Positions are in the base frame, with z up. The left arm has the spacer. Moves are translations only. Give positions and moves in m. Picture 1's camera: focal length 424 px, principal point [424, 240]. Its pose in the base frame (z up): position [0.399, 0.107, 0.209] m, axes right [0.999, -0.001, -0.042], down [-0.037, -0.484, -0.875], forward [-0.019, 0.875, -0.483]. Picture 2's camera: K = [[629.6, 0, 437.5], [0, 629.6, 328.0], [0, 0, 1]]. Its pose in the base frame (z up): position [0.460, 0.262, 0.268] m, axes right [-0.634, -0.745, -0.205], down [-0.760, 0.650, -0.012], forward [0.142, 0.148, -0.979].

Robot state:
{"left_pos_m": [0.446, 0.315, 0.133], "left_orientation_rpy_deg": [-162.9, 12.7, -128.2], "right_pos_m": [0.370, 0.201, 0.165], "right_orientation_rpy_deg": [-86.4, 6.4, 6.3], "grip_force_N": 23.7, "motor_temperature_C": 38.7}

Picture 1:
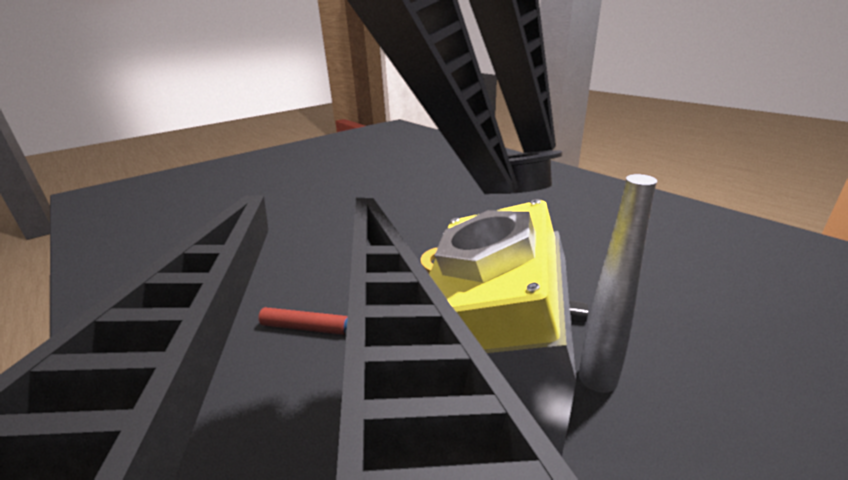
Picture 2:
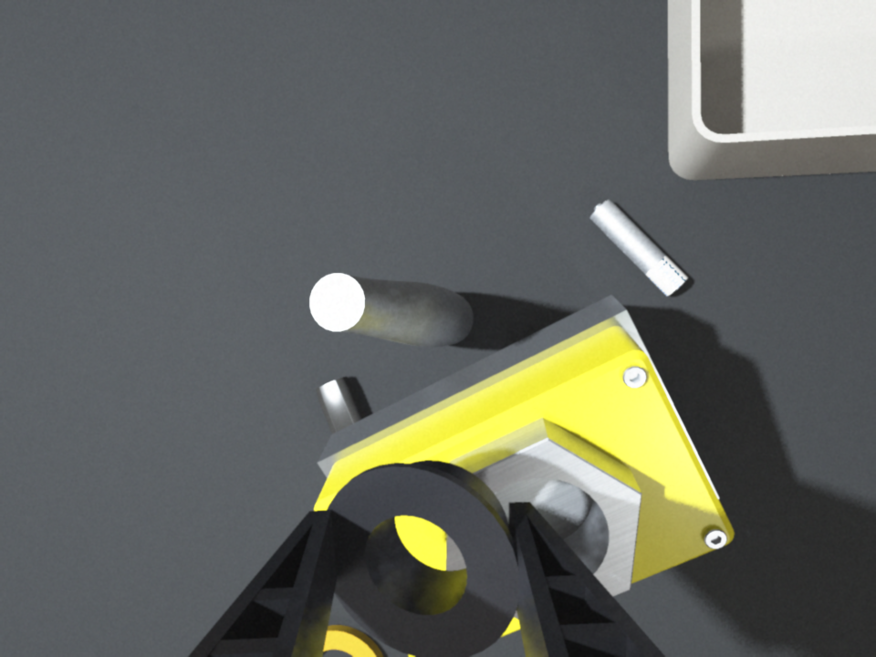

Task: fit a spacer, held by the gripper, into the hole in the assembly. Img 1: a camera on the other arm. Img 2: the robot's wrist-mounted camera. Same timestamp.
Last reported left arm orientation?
[-162.9, 12.7, -128.2]
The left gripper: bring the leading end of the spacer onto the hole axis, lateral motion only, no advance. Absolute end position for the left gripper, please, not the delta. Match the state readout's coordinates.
[0.422, 0.304, 0.126]
